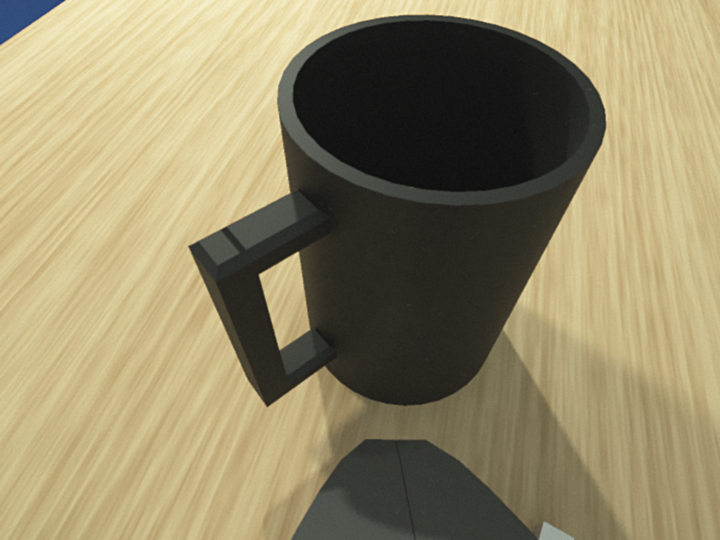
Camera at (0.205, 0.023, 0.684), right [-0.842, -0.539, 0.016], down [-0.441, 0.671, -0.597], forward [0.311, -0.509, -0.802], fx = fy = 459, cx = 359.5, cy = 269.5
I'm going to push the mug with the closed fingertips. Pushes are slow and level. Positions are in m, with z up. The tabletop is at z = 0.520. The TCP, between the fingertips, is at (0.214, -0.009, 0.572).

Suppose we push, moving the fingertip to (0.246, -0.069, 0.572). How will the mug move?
It slides along with almost no turn.

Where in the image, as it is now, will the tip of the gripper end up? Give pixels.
(400, 231)

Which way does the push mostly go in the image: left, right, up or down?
up

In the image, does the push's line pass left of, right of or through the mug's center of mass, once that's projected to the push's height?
Through it
